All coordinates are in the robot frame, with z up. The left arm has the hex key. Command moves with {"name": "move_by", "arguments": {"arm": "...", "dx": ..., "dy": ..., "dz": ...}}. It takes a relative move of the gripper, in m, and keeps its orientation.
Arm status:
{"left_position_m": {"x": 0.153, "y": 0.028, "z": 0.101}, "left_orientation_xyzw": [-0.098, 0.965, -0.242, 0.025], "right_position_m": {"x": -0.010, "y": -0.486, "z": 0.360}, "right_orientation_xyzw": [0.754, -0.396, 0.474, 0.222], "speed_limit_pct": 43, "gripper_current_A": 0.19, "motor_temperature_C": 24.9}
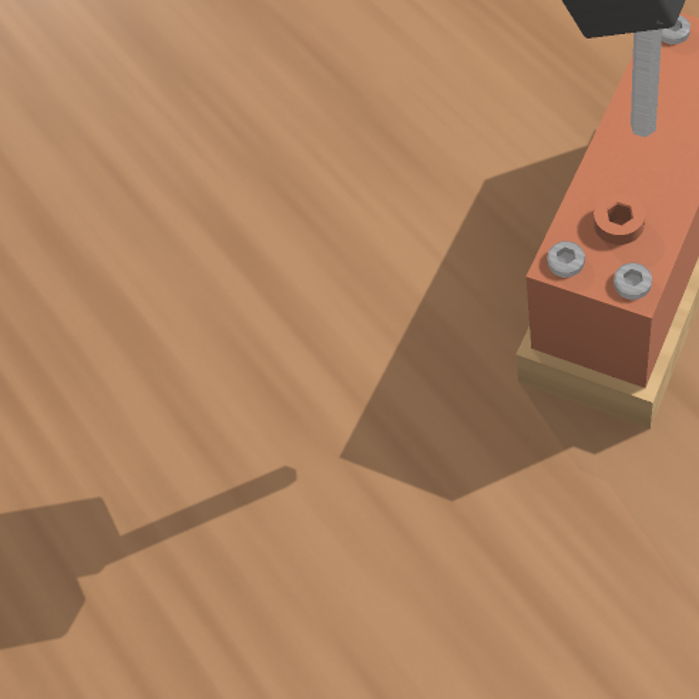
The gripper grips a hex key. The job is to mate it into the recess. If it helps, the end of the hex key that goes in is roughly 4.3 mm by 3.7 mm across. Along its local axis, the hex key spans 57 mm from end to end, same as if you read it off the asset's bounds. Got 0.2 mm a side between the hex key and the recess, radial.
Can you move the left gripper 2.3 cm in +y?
{"name": "move_by", "arguments": {"arm": "left", "dx": 0.000, "dy": 0.023, "dz": 0.000}}
